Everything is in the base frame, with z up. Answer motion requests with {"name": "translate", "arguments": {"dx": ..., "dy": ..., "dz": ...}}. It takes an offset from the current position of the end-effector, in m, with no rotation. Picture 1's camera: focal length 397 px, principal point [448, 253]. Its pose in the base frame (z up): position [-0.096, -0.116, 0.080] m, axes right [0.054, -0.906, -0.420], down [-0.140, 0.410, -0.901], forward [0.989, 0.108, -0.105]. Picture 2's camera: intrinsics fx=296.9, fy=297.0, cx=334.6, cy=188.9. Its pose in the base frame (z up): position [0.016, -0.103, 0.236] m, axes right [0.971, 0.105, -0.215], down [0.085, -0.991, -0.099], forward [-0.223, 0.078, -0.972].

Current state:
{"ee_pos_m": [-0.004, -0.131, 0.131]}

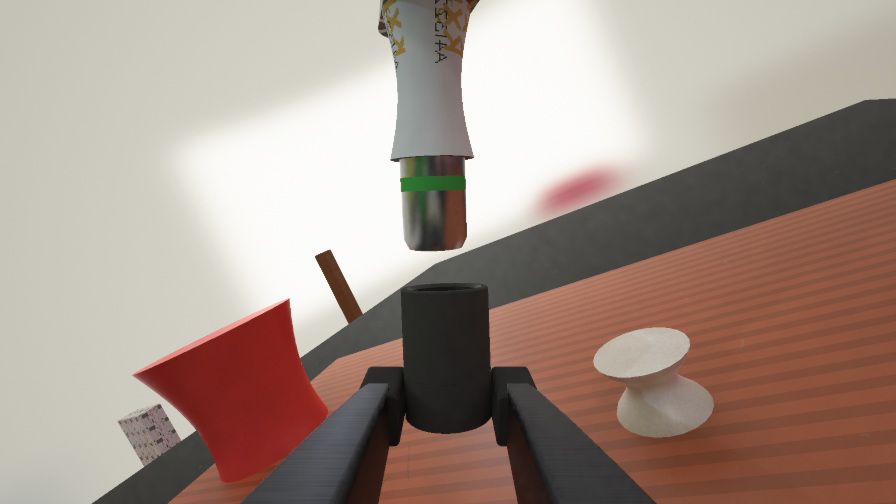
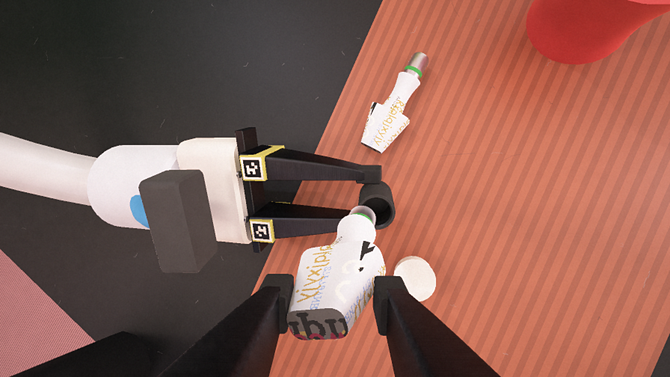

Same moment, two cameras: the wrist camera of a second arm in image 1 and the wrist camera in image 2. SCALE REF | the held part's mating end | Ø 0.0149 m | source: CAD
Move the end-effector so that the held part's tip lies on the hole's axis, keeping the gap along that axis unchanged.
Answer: {"name": "translate", "arguments": {"dx": 0.007, "dy": -0.001, "dz": -0.001}}
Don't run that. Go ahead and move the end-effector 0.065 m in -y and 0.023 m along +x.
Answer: {"name": "translate", "arguments": {"dx": 0.023, "dy": -0.065, "dz": 0.000}}
